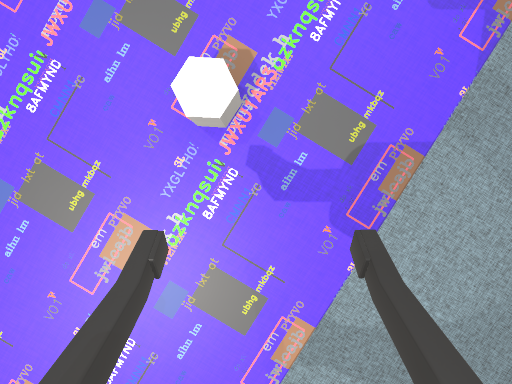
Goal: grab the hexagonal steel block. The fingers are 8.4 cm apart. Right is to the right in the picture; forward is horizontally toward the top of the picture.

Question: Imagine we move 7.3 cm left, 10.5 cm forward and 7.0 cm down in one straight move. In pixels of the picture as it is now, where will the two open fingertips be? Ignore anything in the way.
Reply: [88, 63] and [212, 62]

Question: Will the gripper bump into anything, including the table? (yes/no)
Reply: yes

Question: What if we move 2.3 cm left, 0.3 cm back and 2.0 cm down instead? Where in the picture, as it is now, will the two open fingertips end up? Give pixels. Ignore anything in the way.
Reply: [134, 236] and [295, 236]

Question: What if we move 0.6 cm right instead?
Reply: [180, 240] and [365, 239]
